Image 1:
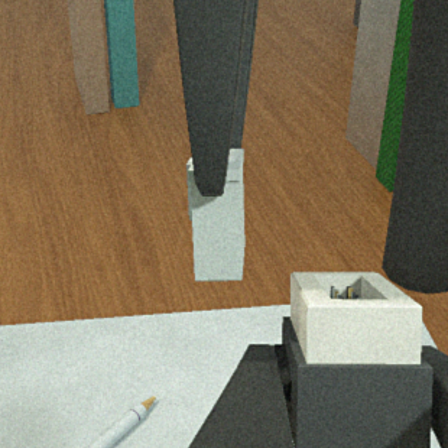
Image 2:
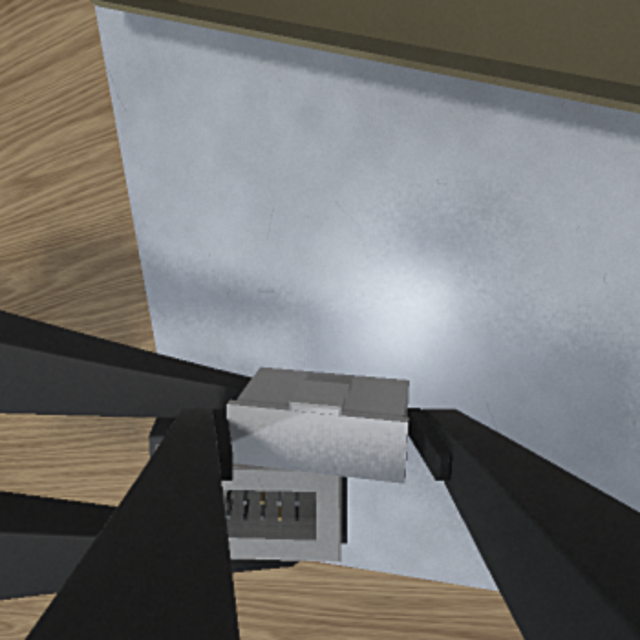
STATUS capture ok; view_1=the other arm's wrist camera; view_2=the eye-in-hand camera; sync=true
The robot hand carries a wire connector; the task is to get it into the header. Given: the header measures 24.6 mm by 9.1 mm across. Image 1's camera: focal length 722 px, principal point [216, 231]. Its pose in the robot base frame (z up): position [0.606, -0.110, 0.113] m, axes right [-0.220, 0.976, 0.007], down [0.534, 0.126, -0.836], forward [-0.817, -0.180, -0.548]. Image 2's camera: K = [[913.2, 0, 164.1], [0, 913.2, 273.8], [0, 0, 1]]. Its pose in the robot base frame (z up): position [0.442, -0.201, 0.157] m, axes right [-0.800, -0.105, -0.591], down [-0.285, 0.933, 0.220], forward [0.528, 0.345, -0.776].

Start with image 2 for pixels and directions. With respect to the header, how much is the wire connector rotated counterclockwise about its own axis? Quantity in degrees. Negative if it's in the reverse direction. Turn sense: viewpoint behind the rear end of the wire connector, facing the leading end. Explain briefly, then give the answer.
Across its leading end, its midline runs from [260, 390] to [408, 405]
Matched to the header, that would run from [260, 393] to [408, 402]
So it's rolled about 2° clockwise
Final answer: -2
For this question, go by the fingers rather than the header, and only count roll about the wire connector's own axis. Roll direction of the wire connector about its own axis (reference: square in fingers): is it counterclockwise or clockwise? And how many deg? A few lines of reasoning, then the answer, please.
Across its leading end, its midline runs from [260, 390] to [408, 405]
Square in the fingers, that would run from [260, 391] to [408, 404]
So it's rolled about 0°
Final answer: 0°
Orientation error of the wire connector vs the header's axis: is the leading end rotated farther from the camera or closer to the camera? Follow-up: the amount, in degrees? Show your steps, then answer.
If it were straight, the wire connector would be seen about 21° from end-on
It's seen about 20° from end-on
Its rear end leans 21 - 20 = 1° closer to the camera, so its leading end points farther from the camera
Final answer: farther, 1°
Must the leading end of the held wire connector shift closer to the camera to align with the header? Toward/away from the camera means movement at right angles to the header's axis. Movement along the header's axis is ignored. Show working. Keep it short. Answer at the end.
Image 2: leading end at [332, 397], header at [244, 514]
Image 1: leading end at [221, 262], header at [347, 286]
Let g be the gap along the axis, d the offset away from image 2's camera, and s the offset to the right in image 2
s ≈ 13.8 mm
In image 2 it looks -20.5 mm out along the axis: 0.47 g + 0.88 d - 0.08 s = -20.5
In image 1 it looks 4.0 mm out along the axis: 0.99 g + 0.02 d + 0.17 s = 4.0
Solving: g = 2.1 mm, d = -23.2 mm
Final answer: no
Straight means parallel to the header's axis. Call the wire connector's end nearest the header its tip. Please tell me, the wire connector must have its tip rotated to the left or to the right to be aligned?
To the left.
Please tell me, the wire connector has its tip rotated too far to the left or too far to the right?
Too far to the right.
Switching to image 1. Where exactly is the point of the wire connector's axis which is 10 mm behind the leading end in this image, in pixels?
[220, 212]
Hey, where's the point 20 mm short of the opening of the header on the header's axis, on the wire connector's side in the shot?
[350, 172]
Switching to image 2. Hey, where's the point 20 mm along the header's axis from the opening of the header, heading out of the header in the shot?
[236, 577]
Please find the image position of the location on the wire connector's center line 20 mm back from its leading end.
[314, 441]
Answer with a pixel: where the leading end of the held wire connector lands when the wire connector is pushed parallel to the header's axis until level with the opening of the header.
[332, 393]
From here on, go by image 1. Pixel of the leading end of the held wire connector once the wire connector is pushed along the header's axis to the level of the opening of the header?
[221, 272]
